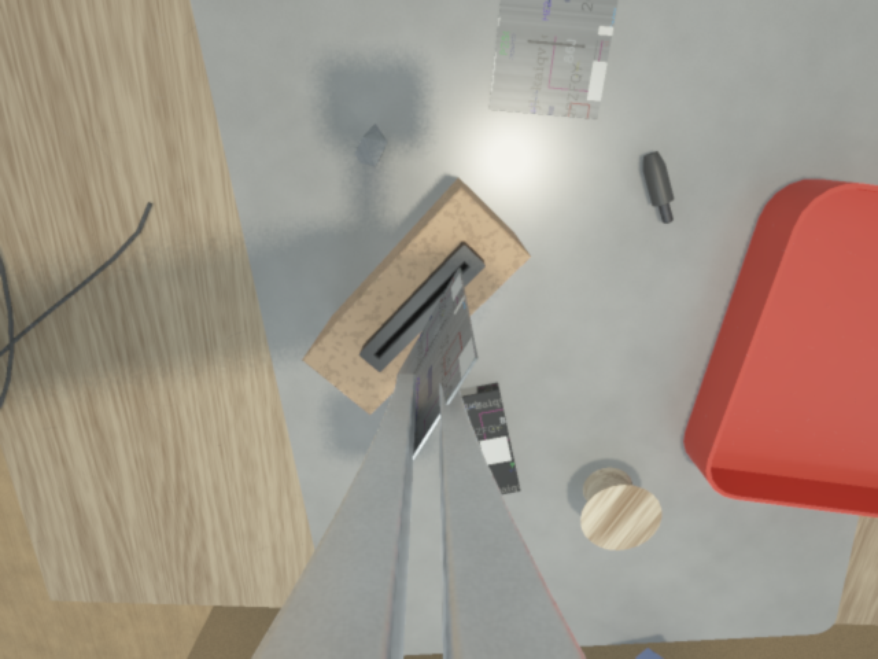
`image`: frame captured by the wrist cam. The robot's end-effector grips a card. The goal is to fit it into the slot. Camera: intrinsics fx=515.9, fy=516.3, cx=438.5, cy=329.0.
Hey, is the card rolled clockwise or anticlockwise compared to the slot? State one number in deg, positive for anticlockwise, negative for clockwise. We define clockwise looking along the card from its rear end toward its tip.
+14
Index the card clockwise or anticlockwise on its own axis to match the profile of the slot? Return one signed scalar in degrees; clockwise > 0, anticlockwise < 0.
+14
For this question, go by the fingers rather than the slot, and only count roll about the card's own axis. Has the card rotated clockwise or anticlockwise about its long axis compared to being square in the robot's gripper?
Clockwise
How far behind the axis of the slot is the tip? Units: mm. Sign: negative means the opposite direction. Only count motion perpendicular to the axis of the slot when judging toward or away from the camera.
+3.6
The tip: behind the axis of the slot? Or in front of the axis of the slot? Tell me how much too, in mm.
3.6 mm behind
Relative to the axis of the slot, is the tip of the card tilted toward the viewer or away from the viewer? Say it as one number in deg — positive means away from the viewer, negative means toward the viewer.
-1
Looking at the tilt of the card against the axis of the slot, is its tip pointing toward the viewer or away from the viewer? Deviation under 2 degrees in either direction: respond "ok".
ok
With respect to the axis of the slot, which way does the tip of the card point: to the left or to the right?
Left
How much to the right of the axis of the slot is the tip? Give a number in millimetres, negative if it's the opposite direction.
+3.8
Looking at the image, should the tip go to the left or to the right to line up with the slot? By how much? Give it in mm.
3.8 mm left
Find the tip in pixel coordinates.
[427, 323]
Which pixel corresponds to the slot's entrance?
[420, 311]
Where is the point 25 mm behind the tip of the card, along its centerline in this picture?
[426, 347]
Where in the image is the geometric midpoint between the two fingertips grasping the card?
[427, 392]
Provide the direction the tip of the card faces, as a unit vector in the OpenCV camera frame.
[-0.01, -0.37, 0.93]
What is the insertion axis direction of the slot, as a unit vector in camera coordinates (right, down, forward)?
[0.02, -0.34, 0.94]
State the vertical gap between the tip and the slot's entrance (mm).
2.4
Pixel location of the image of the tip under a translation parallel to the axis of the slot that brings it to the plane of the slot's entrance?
[427, 321]
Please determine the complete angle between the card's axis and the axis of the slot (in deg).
2
